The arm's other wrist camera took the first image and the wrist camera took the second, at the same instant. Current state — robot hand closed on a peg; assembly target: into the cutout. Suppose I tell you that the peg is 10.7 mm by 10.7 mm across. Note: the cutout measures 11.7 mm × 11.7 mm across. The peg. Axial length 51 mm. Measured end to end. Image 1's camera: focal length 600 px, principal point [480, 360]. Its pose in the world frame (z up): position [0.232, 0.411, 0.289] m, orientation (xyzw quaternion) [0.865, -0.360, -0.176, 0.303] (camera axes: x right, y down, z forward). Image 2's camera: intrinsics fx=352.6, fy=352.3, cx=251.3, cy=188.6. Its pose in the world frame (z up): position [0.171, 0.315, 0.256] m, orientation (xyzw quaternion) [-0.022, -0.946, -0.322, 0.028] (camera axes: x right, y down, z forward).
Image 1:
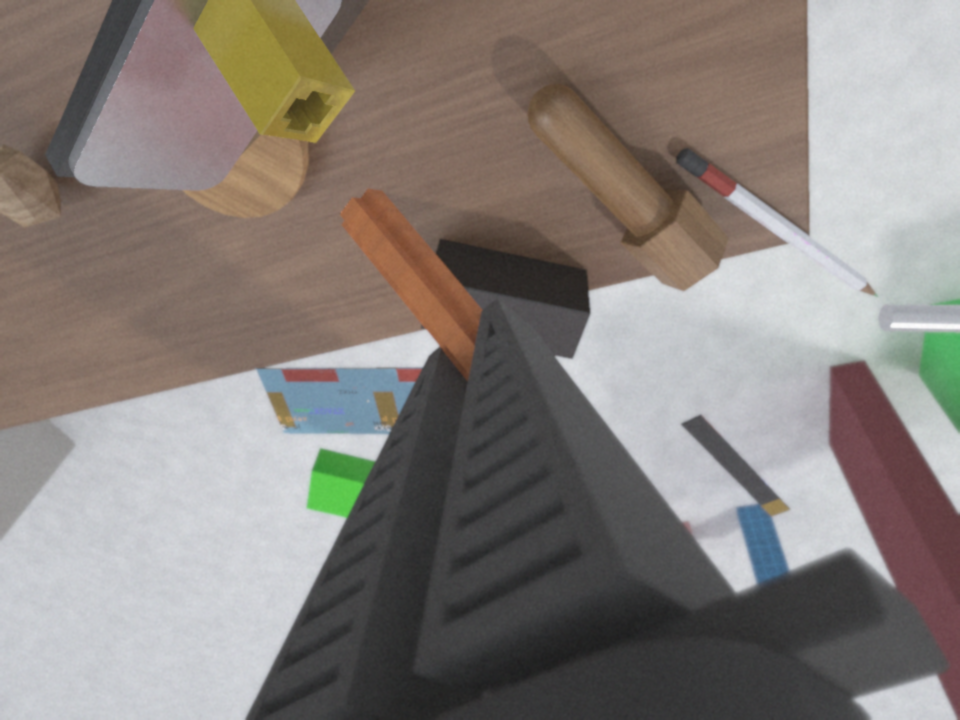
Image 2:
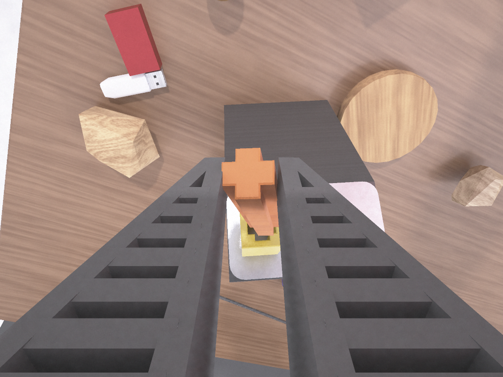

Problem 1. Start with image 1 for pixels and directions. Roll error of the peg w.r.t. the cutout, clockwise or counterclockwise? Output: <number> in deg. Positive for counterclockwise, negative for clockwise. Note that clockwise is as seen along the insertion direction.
-4

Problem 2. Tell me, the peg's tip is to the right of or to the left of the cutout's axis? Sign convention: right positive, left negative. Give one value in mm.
-1.6

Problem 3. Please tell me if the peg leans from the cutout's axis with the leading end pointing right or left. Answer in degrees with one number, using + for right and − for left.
-6

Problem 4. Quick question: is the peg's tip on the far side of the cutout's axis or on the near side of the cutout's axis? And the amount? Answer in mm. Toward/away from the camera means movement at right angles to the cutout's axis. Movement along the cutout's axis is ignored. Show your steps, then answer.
Leading end at [361, 206], cutout at [309, 113]
Gap along the axis ≈ 27.1 mm
Pushed straight in, it lands at [299, 111]
Its miss has a component of 6.7 px to the near side
Scale that way ≈ 2.7 px/mm
Offset = 6.7 / 2.7 = 2.5 mm
=> near side, 2.5 mm

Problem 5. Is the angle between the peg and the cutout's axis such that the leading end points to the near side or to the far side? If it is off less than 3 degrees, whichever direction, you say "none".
far side

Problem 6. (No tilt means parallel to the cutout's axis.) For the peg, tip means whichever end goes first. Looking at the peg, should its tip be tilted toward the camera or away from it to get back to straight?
toward
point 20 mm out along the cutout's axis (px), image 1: [353, 182]
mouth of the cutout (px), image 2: [261, 226]
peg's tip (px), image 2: [266, 219]
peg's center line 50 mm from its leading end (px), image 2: [248, 174]
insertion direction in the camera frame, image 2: [-0.02, 0.29, 0.96]
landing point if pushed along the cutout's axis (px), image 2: [262, 233]
